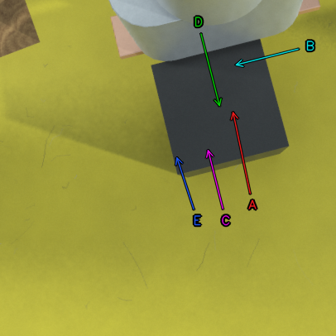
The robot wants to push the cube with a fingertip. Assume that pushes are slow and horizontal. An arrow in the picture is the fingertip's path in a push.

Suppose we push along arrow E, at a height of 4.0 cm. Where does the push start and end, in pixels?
From (193, 209) to (176, 157)

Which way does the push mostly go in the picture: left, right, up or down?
up

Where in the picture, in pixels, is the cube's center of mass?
(220, 113)

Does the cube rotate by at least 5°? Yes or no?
Yes
